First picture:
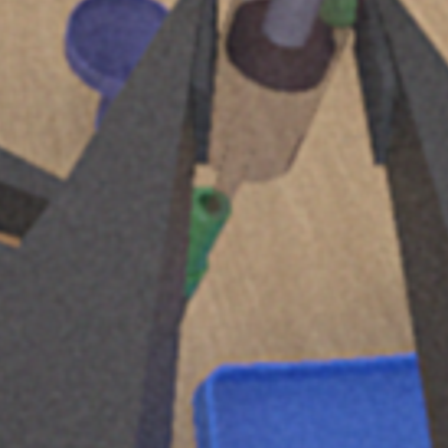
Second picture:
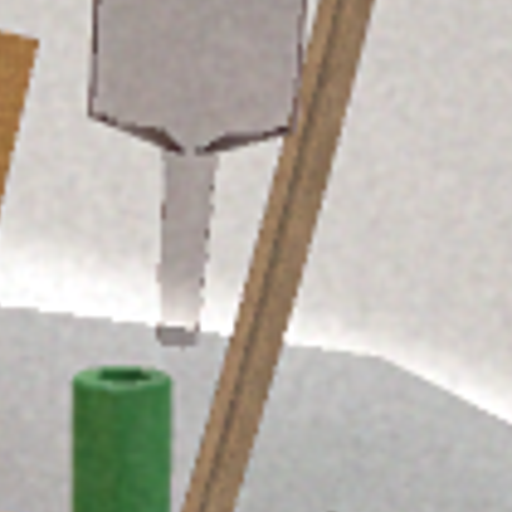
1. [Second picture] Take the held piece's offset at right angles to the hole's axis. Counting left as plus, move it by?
5.7 mm
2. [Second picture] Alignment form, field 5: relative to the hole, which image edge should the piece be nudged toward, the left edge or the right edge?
Left edge
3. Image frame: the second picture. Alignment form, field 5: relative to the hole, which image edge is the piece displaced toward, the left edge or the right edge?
Right edge
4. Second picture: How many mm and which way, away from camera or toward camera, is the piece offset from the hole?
1.2 mm away from the camera.
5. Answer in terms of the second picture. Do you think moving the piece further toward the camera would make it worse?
No
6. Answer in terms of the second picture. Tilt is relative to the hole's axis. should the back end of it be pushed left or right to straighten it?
left
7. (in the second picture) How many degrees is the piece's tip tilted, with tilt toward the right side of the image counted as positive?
-3°
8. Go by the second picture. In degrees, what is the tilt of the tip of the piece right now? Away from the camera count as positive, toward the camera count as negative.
+4°
